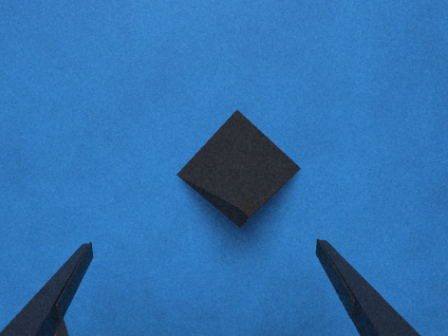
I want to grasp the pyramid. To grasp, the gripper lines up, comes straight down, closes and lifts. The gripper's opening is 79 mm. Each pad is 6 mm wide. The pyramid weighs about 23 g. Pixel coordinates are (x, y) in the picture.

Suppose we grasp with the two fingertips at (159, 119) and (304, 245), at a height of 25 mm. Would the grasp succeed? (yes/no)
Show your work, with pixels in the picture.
Way in: clear.
The fingers overlap it by 16 mm from their tips.
Width at the pads: 18 mm
Once gripped, the pads press on it about 25° from head-on.
Weight: about 23 g
Center of mass: (241, 180), 1 mm horizontally from the middle of where it's gripped
The pads can hold that.
Answer: yes
